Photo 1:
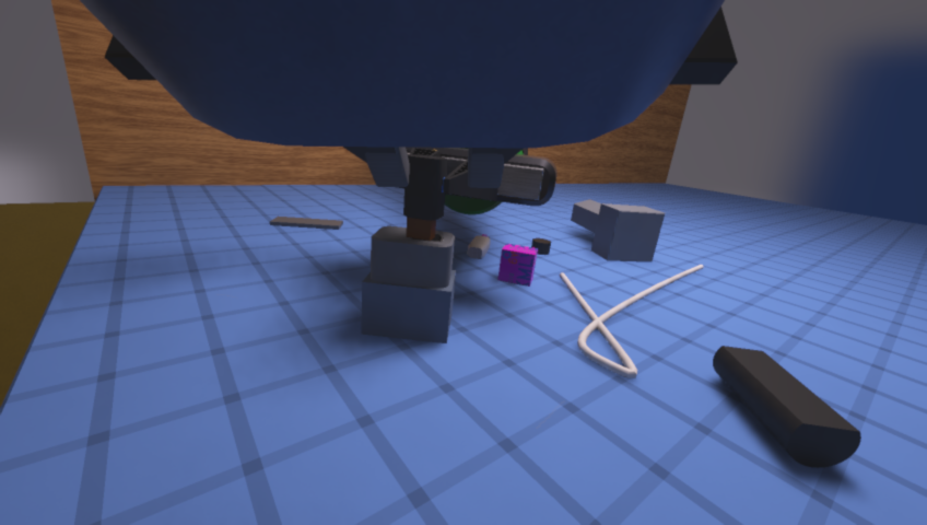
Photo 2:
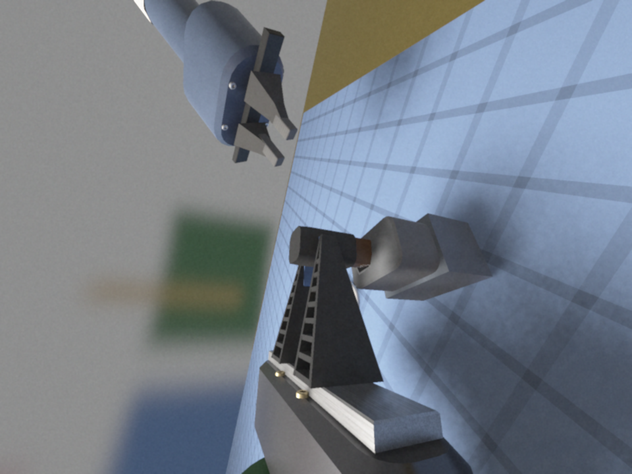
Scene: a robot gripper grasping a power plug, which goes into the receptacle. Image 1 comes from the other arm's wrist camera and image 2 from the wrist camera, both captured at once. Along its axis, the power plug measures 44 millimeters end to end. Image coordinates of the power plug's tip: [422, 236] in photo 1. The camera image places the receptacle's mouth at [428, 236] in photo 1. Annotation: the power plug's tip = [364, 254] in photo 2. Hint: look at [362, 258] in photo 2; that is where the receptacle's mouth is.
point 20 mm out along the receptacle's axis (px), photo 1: [431, 201]
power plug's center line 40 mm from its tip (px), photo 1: [426, 163]
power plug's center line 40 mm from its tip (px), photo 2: [300, 246]
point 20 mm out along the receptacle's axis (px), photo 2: [332, 254]
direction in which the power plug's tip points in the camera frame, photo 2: [0.93, 0.14, 0.35]
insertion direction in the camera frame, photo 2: [0.93, 0.14, 0.35]
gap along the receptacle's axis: 0 mm
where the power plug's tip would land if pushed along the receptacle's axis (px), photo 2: [365, 254]
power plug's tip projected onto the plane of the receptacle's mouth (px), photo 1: [422, 236]
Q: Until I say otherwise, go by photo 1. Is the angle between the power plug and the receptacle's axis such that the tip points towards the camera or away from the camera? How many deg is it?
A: 0.0°
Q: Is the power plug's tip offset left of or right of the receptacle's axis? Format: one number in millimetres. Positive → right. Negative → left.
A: -4
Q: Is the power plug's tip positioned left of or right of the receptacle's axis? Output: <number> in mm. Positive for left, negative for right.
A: 4
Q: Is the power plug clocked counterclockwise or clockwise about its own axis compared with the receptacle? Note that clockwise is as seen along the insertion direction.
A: clockwise
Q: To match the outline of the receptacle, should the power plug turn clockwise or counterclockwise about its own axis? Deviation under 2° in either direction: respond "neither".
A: counterclockwise
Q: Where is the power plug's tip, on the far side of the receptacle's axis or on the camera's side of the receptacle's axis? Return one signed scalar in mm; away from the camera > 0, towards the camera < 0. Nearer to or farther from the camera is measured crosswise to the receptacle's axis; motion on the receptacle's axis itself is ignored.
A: 0
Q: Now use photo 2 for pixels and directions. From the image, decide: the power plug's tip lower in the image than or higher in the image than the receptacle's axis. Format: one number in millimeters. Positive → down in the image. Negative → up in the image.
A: -2
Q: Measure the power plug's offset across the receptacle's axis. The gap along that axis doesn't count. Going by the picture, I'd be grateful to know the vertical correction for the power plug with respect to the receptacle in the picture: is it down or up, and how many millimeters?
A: Down, 2 mm
